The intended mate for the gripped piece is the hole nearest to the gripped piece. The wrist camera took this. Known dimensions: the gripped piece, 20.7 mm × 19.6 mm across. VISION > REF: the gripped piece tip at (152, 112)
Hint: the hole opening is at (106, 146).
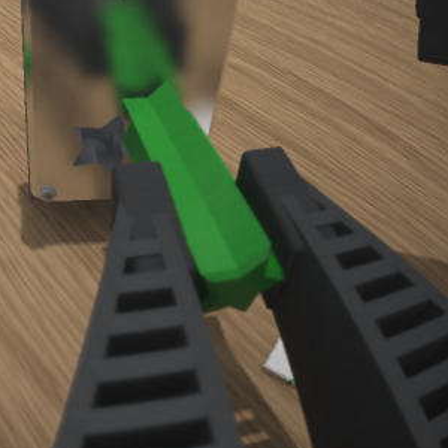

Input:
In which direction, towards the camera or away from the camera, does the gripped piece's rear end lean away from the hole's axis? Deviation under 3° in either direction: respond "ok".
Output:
ok
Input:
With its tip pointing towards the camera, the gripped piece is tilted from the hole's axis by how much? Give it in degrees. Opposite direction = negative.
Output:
-1
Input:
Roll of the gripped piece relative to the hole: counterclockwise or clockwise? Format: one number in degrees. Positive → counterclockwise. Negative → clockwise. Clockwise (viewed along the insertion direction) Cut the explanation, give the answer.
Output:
5
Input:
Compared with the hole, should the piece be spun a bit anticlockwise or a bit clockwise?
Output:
clockwise
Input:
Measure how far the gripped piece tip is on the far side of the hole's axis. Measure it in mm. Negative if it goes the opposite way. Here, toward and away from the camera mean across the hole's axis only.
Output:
-8.2
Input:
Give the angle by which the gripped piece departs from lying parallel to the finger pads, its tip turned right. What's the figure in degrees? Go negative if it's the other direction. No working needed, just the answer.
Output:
-3
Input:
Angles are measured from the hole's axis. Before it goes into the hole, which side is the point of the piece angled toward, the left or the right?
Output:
It's angled toward the left.
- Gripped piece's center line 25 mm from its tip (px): (181, 167)
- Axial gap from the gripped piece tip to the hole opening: 2.2 mm
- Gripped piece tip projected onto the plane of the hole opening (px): (150, 108)
